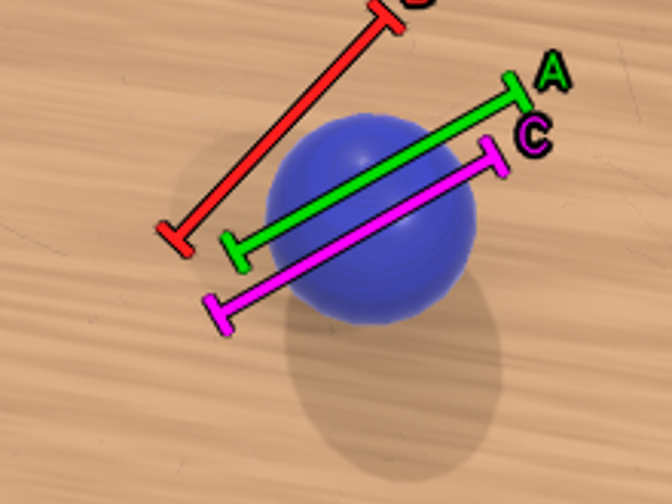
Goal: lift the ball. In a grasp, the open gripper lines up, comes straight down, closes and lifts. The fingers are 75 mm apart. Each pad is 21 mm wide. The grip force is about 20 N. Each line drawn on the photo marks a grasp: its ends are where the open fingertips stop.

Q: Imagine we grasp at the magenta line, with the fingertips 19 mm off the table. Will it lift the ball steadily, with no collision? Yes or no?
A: Yes
